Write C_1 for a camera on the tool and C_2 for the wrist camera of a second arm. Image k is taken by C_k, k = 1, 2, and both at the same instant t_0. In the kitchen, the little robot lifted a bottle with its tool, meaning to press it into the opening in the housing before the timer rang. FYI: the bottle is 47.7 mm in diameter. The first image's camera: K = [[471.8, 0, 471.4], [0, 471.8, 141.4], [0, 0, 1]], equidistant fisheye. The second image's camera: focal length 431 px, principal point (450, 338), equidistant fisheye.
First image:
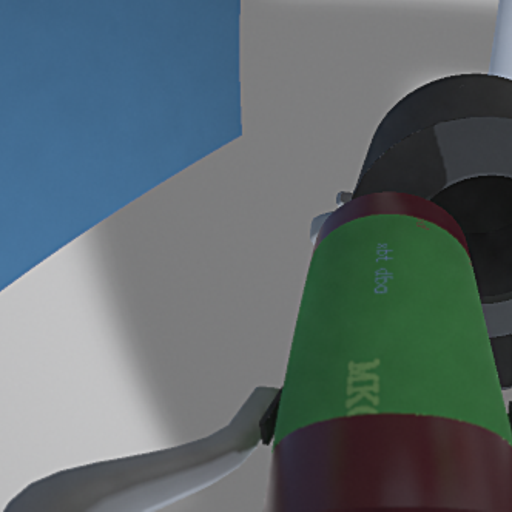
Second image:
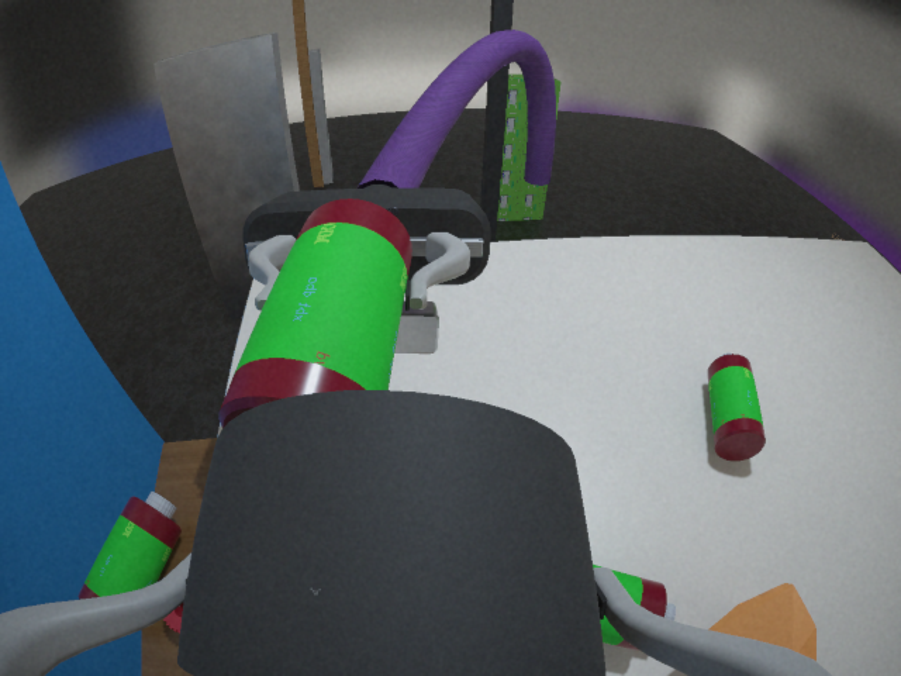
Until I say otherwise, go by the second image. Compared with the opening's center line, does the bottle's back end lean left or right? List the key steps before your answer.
Leading end at (294, 448)
50 mm back along its center line: (331, 320)
If it were straight, that would be at (320, 319)
The difference has a component of 10.8 px right
At about 2.8 px/mm, that's 10.8 / 2.8 = 3.9 mm
Its back end leans asin(3.9 / 50) = 4° that way, so its leading end points left
=> Right

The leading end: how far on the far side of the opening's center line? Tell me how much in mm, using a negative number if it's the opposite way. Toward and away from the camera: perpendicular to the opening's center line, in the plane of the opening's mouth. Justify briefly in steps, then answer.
The second image: leading end at (294, 448), opening at (402, 488)
The first image: leading end at (391, 255), opening at (487, 244)
Let g be the gap along the axis, d the offset away from the second image's camera, and s the offset to the right in the second image
s ≈ -30.3 mm
In the second image it looks 9.4 mm out along the axis: 0.94 g - 0.35 d - 0.05 s = 9.4
In the first image it looks -0.7 mm out along the axis: 0.58 g - 0.81 d + 0.01 s = -0.7
Solving: g = 11.7 mm, d = 8.9 mm
=> 8.9

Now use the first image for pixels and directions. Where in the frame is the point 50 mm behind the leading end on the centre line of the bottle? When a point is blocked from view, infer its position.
(391, 382)

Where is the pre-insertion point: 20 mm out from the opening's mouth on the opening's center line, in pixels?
(493, 282)

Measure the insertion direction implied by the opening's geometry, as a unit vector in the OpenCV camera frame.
[-0.06, -0.39, 0.92]

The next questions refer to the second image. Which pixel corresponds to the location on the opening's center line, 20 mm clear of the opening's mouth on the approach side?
(404, 422)

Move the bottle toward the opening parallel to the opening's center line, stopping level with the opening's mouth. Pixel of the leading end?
(288, 486)

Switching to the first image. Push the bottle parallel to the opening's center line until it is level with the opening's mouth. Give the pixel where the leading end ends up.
(394, 234)
